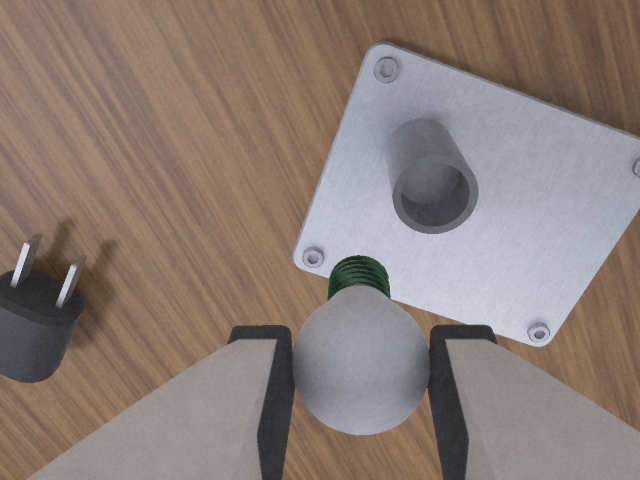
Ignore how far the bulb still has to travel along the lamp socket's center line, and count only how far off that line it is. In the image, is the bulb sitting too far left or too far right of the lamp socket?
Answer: Left

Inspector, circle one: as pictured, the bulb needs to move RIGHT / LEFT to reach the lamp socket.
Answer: Right

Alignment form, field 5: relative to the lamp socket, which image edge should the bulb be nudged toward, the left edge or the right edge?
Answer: Right edge

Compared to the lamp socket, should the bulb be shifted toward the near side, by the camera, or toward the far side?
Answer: Toward the near side, 12.5 mm.

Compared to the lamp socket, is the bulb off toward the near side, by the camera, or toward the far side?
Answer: Toward the far side, 12.5 mm.
